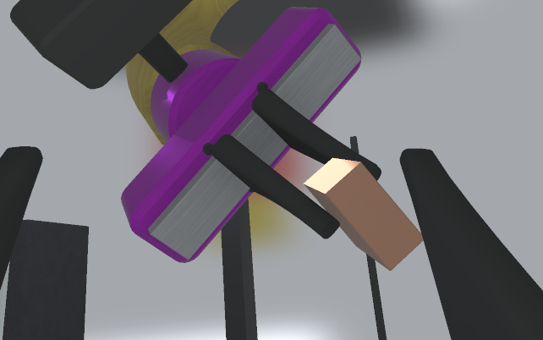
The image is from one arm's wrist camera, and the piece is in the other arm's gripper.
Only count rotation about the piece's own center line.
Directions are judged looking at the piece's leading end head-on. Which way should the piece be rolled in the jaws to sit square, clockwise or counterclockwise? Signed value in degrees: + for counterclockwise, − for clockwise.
8.4
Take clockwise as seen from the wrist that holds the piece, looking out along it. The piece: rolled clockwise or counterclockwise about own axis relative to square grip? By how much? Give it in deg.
Counterclockwise, 8.4°
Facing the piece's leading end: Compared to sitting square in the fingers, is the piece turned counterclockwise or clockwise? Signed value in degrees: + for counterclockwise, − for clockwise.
-8.4
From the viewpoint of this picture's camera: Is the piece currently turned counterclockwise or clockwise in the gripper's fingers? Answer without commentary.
Clockwise
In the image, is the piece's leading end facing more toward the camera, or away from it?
Toward
